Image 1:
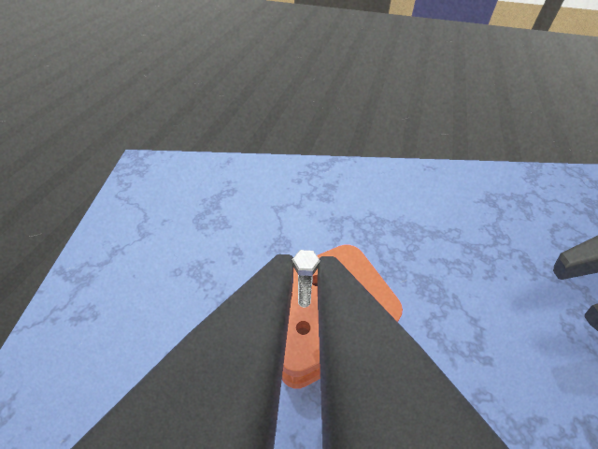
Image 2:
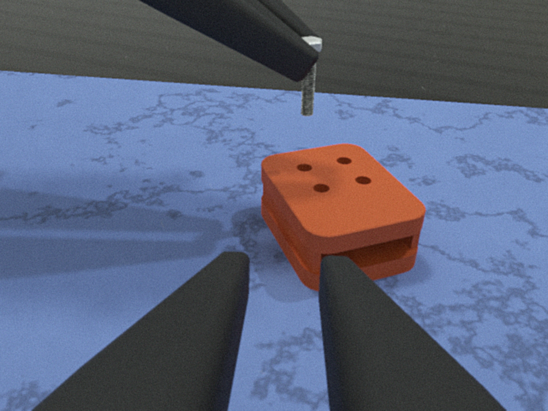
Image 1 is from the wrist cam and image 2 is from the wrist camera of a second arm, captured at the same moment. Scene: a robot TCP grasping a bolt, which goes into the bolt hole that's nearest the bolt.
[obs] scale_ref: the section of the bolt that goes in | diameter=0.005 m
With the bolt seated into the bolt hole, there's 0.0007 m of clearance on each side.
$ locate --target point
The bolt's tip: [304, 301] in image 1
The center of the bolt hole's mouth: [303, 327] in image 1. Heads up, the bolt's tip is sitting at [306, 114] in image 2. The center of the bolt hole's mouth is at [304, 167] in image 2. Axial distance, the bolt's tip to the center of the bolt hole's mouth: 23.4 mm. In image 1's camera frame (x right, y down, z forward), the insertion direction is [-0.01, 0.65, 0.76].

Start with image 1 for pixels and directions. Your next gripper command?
It's lined up and straight, so slide it straight in.
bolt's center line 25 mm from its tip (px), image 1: [305, 265]
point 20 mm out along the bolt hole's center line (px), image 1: [304, 306]
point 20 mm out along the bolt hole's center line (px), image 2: [306, 122]
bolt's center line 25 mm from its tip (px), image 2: [310, 48]
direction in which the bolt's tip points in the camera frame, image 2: [-0.01, 0.83, 0.55]
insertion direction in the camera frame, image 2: [-0.01, 0.83, 0.55]
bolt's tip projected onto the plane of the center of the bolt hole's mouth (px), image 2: [304, 167]
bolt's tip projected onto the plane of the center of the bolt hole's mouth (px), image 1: [303, 327]
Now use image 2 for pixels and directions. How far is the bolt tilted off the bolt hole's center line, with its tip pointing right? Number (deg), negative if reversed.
0
